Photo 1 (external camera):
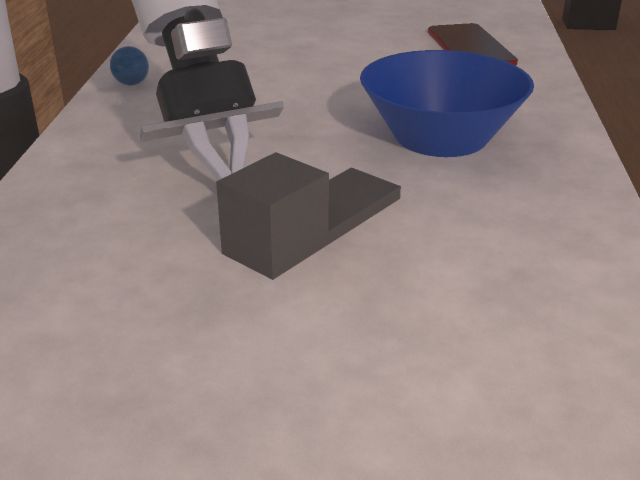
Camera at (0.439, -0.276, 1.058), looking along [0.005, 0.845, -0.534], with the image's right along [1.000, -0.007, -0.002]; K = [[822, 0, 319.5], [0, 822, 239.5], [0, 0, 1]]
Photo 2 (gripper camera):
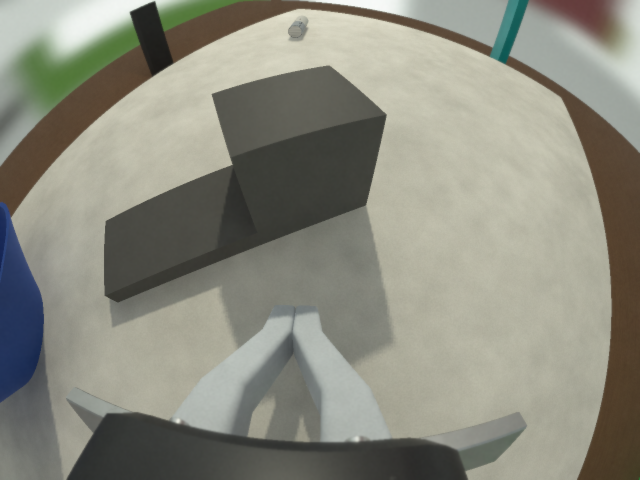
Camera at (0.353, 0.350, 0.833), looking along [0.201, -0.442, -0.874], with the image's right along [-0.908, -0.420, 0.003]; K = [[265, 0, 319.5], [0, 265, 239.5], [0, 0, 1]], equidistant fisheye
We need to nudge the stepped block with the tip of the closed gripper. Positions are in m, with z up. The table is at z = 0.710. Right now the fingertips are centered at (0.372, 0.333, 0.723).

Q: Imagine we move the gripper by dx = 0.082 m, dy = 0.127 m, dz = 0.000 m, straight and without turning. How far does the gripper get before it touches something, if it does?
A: All the way

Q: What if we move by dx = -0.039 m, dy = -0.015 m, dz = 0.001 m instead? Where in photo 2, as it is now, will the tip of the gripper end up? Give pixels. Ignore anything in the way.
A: (393, 322)
